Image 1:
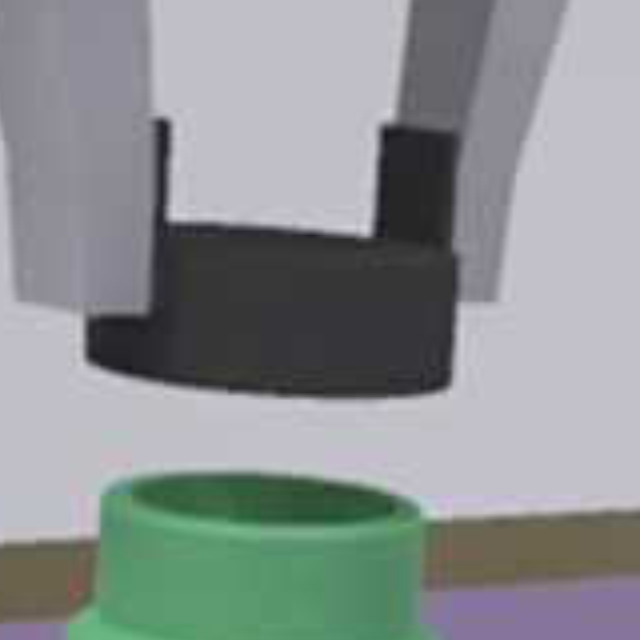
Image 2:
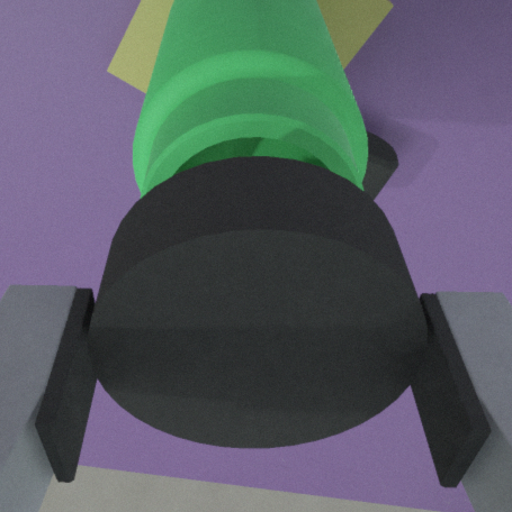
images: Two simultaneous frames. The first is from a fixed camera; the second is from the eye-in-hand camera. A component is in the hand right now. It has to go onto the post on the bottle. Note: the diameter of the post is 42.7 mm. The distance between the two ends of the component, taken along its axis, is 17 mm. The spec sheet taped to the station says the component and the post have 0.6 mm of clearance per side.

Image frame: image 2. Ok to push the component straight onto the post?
Yes. It's lined up and straight, so push it straight on.
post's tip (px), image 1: [265, 499]
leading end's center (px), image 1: [270, 370]
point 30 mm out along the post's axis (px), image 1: [277, 272]
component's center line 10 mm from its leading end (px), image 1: [274, 294]
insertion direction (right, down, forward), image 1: [-0.09, 0.97, 0.22]
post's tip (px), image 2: [251, 220]
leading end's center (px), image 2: [252, 281]
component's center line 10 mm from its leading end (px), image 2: [254, 326]
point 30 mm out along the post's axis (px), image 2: [256, 340]
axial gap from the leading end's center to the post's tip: 17.2 mm
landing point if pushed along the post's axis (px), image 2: [250, 220]
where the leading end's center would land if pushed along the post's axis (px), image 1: [263, 499]
